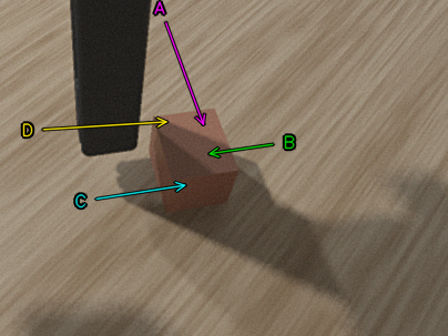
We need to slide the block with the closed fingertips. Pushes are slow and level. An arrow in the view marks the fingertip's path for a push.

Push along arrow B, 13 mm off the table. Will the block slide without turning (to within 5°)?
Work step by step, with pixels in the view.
The push goes from [272, 144] to [209, 153].
In the view, it goes mostly left.
The center of mass is at [190, 160]. Projected to the push's height, it's at [191, 156].
The push's line passes through the center of mass.
Pushing left, through the center of mass, slides it with almost no turn.
Answer: Yes
